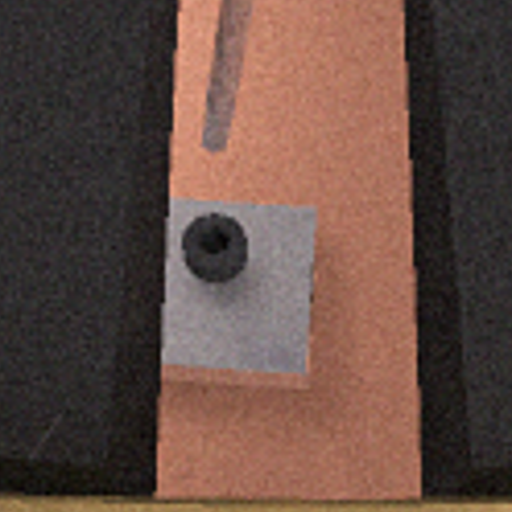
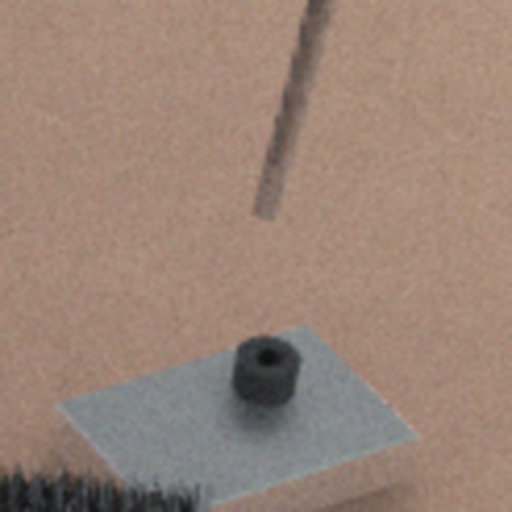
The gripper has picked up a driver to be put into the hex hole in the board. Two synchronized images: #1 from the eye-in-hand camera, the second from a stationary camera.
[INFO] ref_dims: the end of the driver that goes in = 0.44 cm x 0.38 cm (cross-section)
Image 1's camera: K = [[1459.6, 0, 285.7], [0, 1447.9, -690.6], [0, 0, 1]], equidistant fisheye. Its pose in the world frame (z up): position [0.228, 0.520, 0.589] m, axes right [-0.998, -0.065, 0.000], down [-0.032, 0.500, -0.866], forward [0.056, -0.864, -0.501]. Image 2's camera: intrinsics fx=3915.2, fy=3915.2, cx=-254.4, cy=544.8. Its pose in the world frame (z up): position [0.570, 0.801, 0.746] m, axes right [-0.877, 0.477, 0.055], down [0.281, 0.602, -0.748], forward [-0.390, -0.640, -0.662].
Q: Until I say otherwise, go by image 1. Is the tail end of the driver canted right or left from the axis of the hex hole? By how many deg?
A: right, 6.3°

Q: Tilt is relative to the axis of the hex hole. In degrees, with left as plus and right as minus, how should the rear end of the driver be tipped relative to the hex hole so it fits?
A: +6.3°

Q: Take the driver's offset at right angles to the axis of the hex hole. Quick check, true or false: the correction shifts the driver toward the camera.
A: True

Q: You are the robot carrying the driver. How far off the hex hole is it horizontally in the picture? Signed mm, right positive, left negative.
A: +1.4 mm

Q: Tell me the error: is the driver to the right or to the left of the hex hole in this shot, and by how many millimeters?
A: To the right, 1.4 millimeters

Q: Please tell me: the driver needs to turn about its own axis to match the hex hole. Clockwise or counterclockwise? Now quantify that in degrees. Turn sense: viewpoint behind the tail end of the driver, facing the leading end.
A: Unclear from this view: somewhere between 38.0° clockwise and 3.0° counterclockwise. A closer look or another angle would help.
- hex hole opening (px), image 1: (214, 241)
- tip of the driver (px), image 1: (213, 142)
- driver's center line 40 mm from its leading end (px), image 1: (236, 7)
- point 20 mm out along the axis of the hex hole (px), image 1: (209, 191)
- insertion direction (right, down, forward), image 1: [0.00, 0.87, 0.50]
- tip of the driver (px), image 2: (264, 214)
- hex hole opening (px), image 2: (268, 356)
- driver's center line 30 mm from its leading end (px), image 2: (308, 50)
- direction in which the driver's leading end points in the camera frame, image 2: [-0.14, 0.78, 0.61]
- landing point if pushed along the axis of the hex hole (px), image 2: (243, 329)
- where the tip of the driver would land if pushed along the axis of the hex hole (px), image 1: (219, 202)
